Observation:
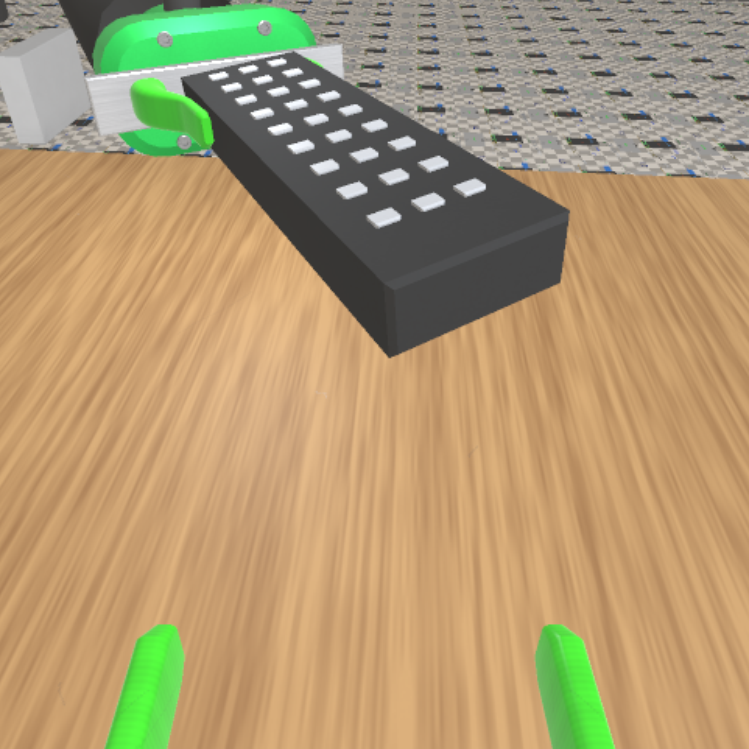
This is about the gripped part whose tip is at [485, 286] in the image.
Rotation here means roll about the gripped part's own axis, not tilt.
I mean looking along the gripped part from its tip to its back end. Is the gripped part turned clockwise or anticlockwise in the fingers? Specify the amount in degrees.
5 deg anticlockwise

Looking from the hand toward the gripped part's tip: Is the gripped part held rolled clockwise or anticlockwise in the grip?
clockwise
